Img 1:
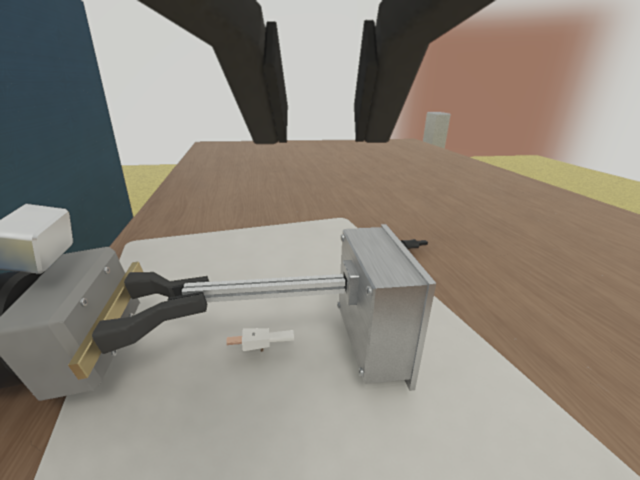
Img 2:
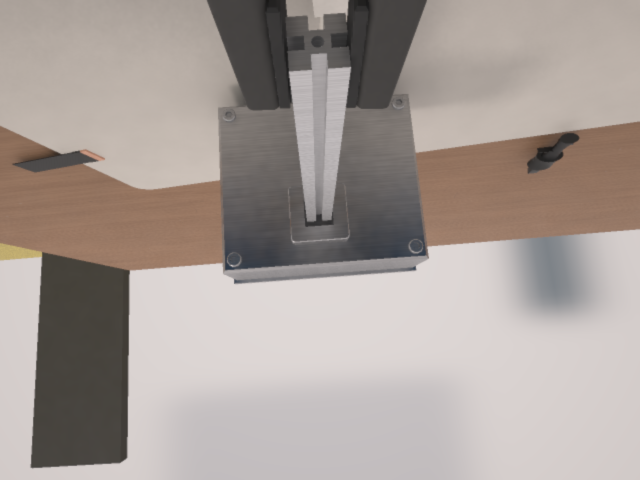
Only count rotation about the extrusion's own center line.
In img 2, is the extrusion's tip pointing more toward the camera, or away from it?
away

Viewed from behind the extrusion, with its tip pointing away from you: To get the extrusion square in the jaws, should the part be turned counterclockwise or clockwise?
clockwise
